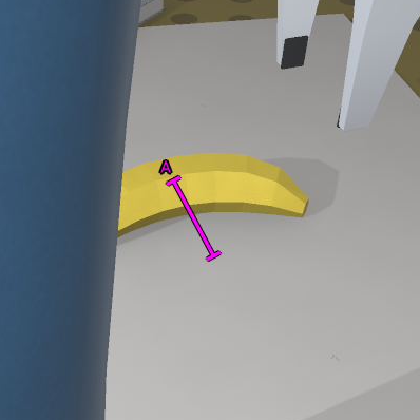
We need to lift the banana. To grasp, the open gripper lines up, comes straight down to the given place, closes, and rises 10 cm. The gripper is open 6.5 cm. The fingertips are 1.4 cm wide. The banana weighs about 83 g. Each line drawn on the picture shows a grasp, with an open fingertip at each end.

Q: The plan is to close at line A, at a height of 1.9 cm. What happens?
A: A finger hits the banana on the way in.
